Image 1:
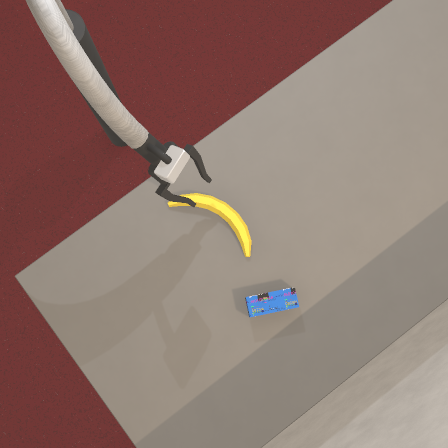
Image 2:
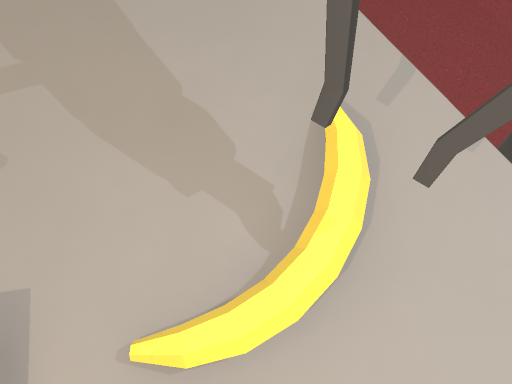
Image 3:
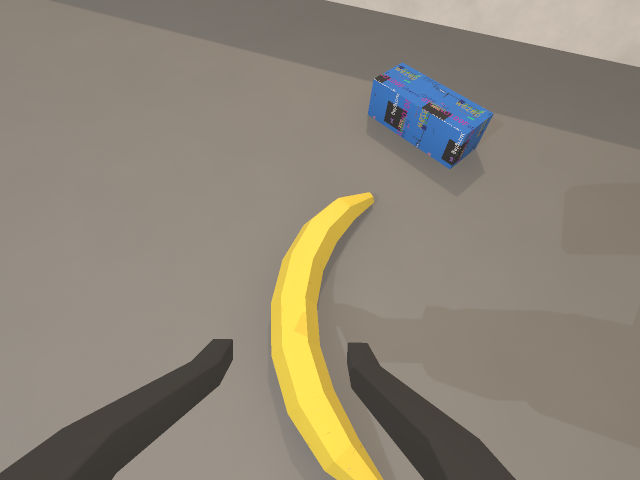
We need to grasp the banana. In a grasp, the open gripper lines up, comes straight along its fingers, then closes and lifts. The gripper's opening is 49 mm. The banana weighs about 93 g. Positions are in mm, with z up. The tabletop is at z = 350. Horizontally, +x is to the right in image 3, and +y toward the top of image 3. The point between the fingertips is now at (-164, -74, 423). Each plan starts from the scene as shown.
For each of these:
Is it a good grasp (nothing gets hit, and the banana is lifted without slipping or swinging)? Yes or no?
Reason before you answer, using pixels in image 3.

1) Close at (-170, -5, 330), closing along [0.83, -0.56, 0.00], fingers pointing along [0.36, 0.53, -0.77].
Open fingertips: (267, 276) and (319, 310)
Their height above the table: -20 mm
Way in: a finger hits the banana at (282, 344).
Answer: No

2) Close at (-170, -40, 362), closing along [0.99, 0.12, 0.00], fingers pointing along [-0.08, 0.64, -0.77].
Open fingertips: (249, 326) and (327, 318)
Their height above the table: 12 mm
Way in: clear.
The fingers overlap it by 22 mm from their tips.
Width at the pads: 29 mm
Once gripped, the pads press on it about 5° from head-on.
Weight: about 93 g
Center of mass: (314, 306)
The pads can hold that.
Answer: Yes

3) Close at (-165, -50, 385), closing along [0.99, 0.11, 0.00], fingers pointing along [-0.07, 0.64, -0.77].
Open fingertips: (250, 330) and (337, 321)
Their height above the table: 35 mm
Way in: clear.
Between the pads: nothing. They close 8 mm short of it.
Answer: No

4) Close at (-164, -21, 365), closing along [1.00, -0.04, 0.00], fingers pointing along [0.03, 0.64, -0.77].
Open fingertips: (260, 291) and (335, 295)
Their height above the table: 15 mm
Way in: clear.
The fingers overlap it by 18 mm from their tips.
Width at the pads: 29 mm
Once gripped, the pads press on it about 10° from head-on.
Weight: about 93 g
Center of mass: (314, 306)
The pads can hold that.
Answer: Yes
